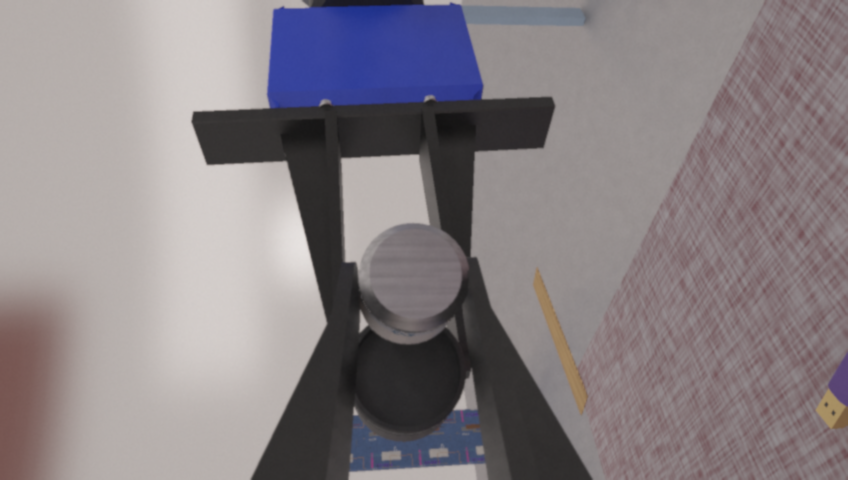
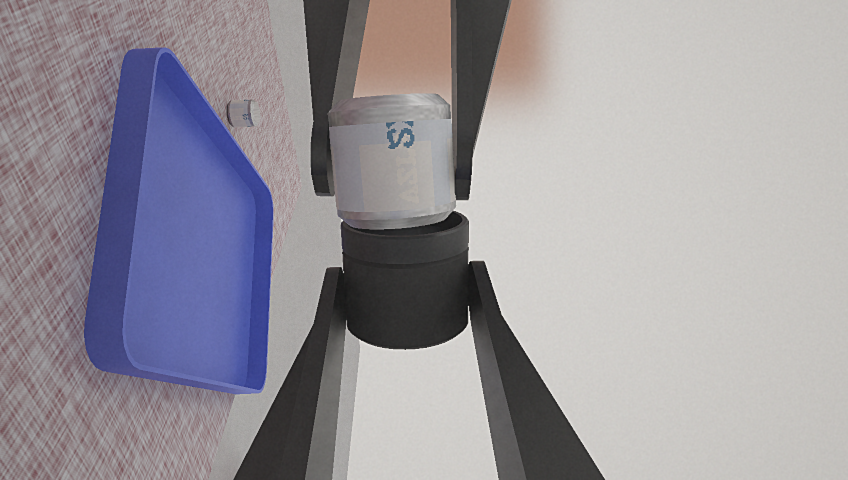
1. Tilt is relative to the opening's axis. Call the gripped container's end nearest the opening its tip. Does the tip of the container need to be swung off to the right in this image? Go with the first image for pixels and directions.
Yes.

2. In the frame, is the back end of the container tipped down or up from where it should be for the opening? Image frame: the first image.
down

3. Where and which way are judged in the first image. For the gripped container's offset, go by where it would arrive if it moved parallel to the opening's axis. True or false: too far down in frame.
False

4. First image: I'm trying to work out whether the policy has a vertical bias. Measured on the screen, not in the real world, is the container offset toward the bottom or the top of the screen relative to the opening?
Top

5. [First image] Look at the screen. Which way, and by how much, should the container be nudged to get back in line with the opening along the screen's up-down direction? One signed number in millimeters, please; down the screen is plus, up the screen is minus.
+15.5 mm
